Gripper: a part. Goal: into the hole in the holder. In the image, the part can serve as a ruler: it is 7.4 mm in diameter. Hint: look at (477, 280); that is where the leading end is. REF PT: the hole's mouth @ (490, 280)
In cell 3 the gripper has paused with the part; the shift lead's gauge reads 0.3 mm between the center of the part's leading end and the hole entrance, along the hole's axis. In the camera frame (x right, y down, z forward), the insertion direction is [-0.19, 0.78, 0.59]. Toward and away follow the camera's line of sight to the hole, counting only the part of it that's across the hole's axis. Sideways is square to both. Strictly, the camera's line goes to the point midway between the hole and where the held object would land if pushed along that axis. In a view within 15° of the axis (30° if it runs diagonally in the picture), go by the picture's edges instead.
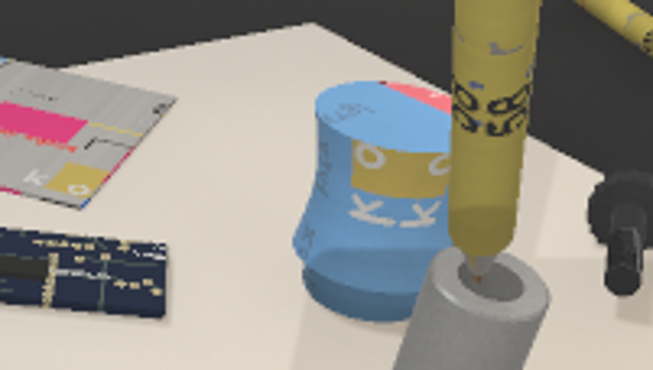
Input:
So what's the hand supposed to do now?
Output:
Tilt the part's rear end 7 deg right and 32 deg farther from the camera, pivoting on its leading end. Move the part 1 mm right and 2 mm farther from the camera. Then guide it straight in.
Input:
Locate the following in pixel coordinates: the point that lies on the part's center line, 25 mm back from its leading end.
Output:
(485, 175)
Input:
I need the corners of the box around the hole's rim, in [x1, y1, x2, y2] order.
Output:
[457, 259, 524, 301]
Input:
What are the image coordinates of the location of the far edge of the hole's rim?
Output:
(497, 262)
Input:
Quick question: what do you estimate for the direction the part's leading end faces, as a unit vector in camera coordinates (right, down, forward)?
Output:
[0.14, 0.44, 0.89]
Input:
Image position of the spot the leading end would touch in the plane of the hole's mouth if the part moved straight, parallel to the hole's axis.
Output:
(476, 282)
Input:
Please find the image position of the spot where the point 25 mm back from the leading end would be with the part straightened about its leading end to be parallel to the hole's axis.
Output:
(546, 99)
